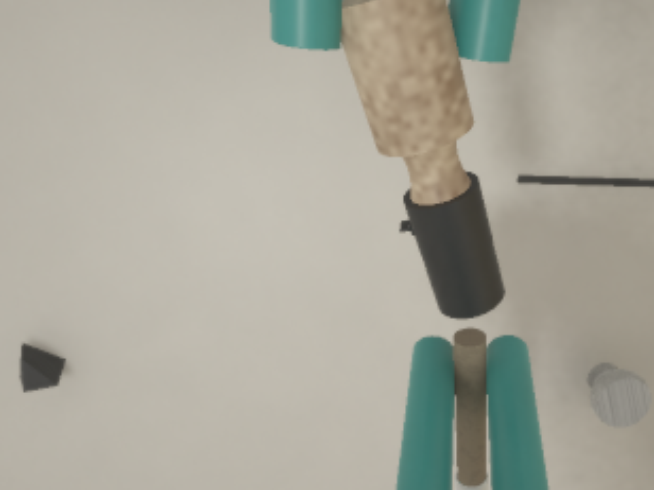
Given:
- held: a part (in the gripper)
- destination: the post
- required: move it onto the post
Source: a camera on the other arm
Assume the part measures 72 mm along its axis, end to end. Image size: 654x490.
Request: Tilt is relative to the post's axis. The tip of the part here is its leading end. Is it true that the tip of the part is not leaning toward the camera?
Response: Yes
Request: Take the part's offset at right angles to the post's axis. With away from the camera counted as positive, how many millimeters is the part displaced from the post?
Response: 1.9 mm
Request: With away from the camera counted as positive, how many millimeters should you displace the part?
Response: -1.9 mm
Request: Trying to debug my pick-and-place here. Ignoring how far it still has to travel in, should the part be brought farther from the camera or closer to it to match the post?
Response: Closer
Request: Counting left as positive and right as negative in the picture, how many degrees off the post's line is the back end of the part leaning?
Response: 12°
